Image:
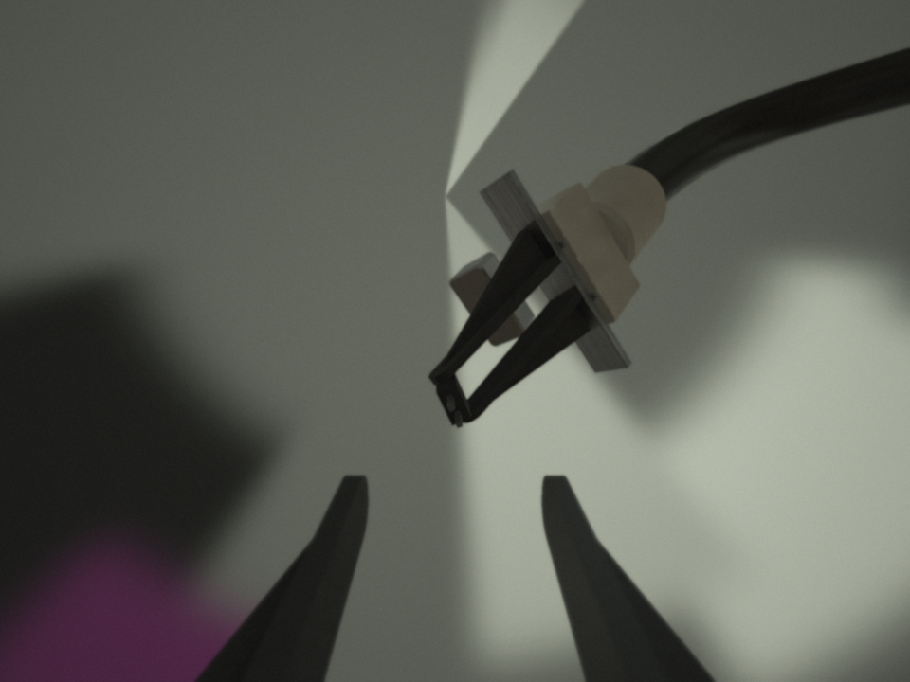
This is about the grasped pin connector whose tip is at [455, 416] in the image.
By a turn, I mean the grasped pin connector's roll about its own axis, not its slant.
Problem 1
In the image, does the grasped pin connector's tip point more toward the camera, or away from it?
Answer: Toward
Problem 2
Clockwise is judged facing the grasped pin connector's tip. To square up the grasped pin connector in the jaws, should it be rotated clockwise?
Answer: No
